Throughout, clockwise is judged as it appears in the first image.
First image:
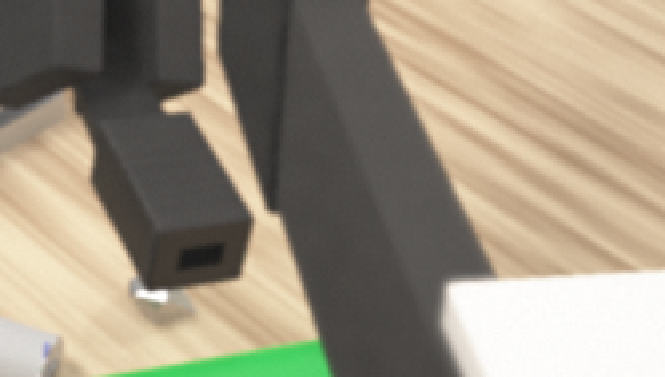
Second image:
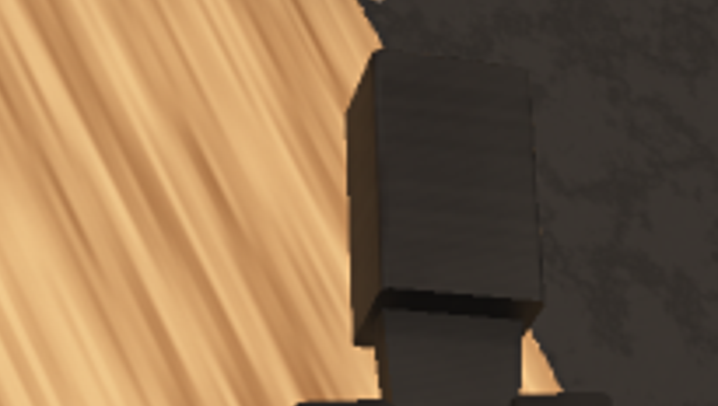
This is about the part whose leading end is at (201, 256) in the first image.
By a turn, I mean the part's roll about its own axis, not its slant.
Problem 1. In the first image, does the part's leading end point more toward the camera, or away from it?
Toward
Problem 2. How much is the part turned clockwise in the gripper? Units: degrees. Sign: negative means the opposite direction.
-15
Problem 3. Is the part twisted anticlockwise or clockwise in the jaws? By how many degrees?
Anticlockwise, 15°
